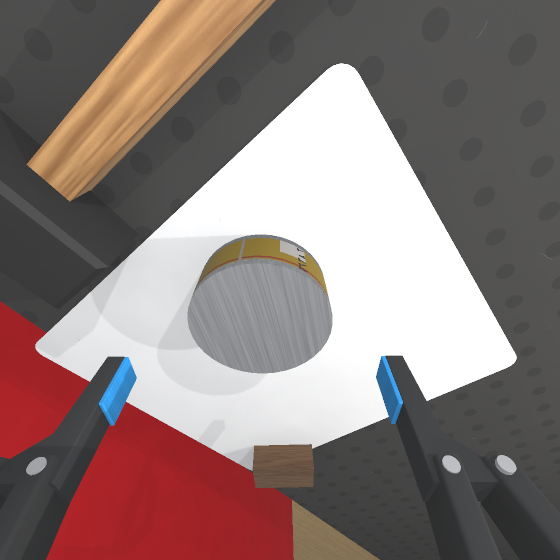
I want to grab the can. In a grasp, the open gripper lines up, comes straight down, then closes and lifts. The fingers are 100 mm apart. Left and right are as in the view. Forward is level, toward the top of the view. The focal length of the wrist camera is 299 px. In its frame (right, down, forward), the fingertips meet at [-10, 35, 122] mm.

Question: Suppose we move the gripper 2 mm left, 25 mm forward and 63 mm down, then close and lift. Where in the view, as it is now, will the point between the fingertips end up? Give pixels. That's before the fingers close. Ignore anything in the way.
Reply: [257, 241]

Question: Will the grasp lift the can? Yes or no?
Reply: No
